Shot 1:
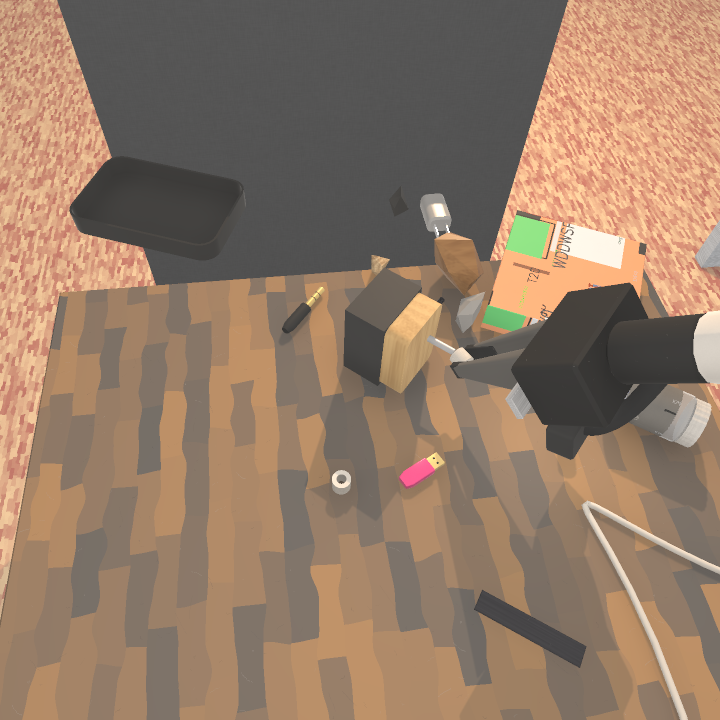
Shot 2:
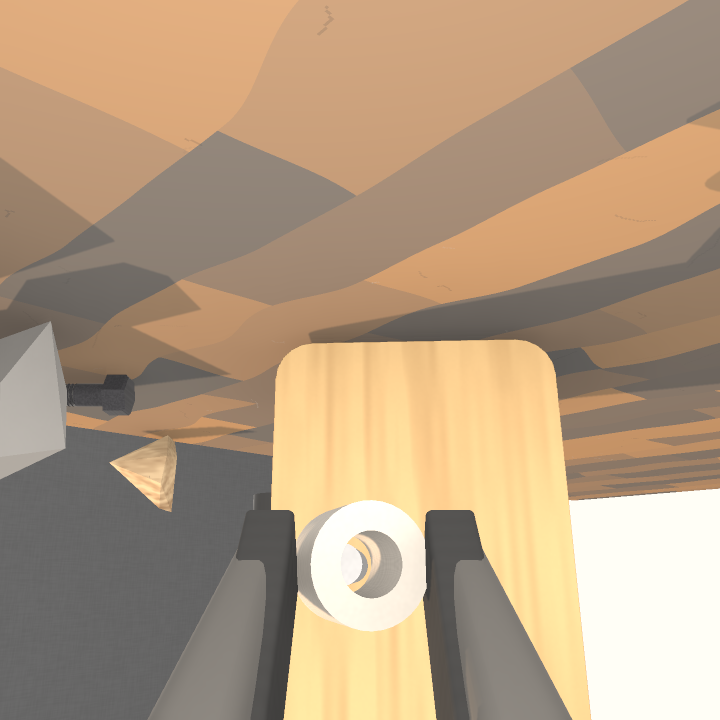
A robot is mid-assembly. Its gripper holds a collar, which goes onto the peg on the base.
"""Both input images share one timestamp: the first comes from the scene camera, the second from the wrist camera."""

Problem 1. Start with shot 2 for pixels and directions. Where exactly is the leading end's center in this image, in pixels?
(344, 564)

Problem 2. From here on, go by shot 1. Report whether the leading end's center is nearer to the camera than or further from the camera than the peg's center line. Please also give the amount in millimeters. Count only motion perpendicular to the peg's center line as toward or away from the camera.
0 mm

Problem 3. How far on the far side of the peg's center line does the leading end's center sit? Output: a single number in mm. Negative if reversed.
0

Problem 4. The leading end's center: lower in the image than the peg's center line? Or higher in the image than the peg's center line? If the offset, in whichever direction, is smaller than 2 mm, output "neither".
neither

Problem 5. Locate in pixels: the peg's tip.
(454, 352)

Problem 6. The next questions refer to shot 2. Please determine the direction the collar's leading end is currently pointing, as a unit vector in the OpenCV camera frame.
[-0.28, 0.29, 0.91]

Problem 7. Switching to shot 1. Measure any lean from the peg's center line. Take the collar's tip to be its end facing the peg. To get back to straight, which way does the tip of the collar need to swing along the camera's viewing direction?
Toward the camera

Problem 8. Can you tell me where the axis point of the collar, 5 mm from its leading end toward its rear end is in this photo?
(460, 357)

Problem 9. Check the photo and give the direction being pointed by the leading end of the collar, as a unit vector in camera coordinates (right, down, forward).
[-0.60, -0.67, 0.45]

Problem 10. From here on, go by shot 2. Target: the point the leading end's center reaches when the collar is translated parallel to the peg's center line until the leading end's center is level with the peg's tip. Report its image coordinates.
(345, 564)

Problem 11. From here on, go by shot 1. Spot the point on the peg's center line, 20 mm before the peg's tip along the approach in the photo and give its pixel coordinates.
(473, 363)

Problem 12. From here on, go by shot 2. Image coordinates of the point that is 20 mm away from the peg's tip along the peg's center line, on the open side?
(330, 562)

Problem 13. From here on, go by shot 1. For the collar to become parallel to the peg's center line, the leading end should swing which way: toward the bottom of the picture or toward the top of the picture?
down

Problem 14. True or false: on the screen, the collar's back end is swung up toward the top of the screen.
False

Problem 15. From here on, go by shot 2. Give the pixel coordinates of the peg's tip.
(341, 564)

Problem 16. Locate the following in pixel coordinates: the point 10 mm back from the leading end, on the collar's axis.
(363, 563)

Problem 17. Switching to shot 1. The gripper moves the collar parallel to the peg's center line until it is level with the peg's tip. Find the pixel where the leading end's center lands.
(453, 352)

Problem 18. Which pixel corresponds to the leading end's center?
(456, 354)

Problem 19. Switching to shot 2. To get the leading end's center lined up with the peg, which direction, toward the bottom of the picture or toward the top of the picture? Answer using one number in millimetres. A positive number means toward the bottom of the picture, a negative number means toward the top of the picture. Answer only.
0

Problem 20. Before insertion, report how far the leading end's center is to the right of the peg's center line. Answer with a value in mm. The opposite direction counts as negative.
1
